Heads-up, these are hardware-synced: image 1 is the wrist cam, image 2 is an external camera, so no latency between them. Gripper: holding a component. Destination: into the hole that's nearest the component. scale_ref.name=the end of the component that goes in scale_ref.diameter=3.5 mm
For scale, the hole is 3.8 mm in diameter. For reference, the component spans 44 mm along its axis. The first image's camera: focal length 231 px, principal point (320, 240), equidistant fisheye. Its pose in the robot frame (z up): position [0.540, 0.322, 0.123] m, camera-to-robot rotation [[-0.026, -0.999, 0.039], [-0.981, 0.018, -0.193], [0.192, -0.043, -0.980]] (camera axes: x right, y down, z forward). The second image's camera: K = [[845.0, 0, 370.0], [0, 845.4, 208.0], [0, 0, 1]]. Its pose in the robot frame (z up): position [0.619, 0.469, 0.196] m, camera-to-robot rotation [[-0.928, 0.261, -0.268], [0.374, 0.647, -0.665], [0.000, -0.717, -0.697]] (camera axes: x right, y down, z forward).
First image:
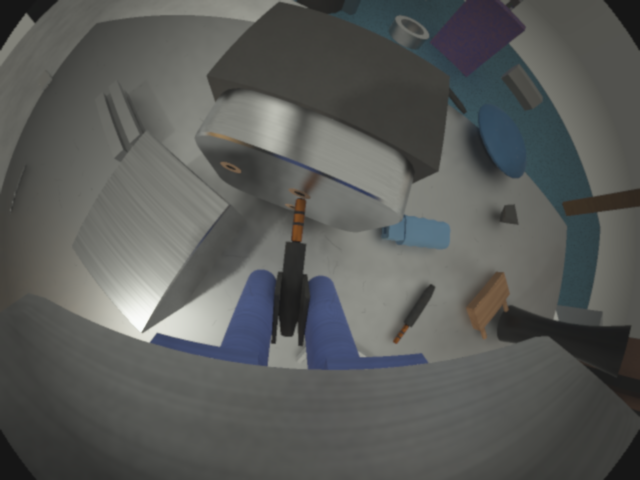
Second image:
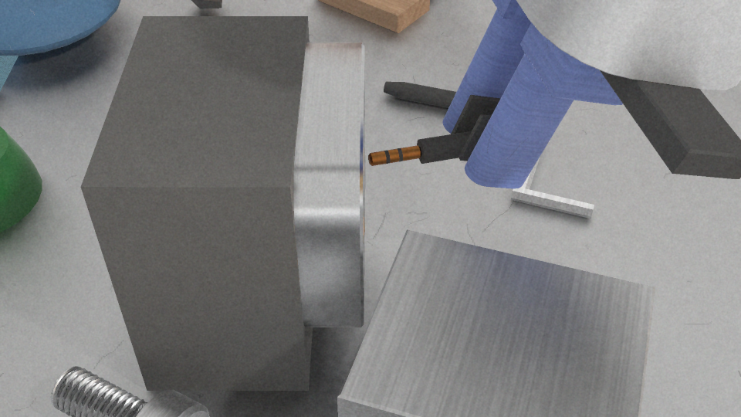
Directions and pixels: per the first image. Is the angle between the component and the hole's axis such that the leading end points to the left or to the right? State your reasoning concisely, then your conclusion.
Leading end at (301, 198)
30 mm back along its center line: (290, 293)
If it were straight, that would be at (267, 288)
The difference has a component of 23.8 px to the right
At about 3.2 px/mm, that's 23.8 / 3.2 = 7.4 mm
Its back end leans asin(7.4 / 30) = 14° that way, so its leading end points to the left
Answer: Left
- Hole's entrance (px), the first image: (299, 193)
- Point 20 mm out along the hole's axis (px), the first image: (276, 252)
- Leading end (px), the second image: (369, 159)
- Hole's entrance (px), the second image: (364, 161)
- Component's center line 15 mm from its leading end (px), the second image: (424, 151)
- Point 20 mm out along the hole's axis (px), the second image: (440, 161)
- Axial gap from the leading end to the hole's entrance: 1.3 mm
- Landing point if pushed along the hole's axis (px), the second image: (364, 159)
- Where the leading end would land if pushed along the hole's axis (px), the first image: (302, 195)
